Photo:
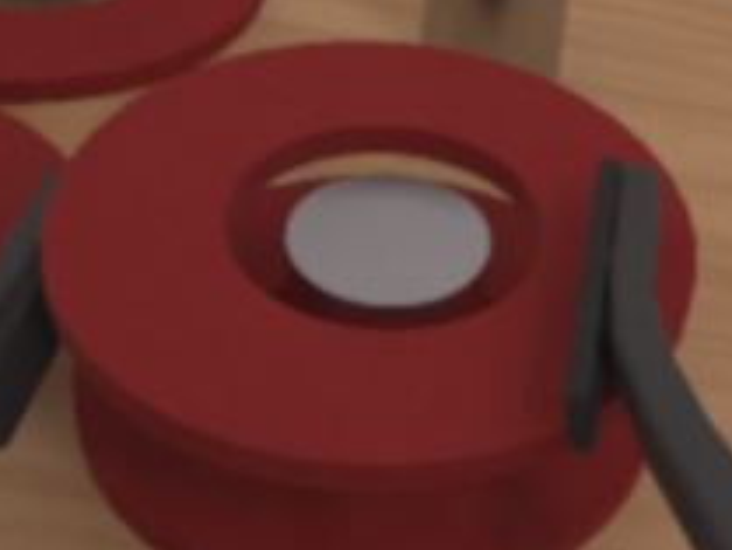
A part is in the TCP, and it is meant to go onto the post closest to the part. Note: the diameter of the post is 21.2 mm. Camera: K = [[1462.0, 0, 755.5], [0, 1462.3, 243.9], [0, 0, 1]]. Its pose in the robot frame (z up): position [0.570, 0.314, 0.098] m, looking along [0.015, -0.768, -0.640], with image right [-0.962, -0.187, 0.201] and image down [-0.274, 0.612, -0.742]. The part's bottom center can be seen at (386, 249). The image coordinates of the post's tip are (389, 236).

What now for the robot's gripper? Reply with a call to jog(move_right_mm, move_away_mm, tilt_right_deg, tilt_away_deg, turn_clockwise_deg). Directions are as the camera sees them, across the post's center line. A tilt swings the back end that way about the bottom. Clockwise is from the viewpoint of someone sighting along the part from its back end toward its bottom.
jog(0.2, 2.4, 0, 0, 0)
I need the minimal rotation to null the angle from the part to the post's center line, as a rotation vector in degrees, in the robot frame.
[0, 0, 0]
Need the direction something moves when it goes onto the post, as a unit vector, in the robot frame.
[0.00, 0.00, -1.00]
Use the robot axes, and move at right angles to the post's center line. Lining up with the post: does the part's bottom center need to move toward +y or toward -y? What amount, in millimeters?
2.4 mm -y
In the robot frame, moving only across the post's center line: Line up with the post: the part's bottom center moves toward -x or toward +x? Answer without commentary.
+x
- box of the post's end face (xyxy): [286, 173, 489, 304]
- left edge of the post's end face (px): (286, 230)
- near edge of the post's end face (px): (385, 305)
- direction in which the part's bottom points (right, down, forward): [-0.20, 0.74, 0.64]
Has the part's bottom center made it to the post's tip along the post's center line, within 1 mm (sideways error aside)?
yes
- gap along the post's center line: 0.3 mm
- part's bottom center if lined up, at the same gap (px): (389, 234)
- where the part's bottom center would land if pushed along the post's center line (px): (386, 251)
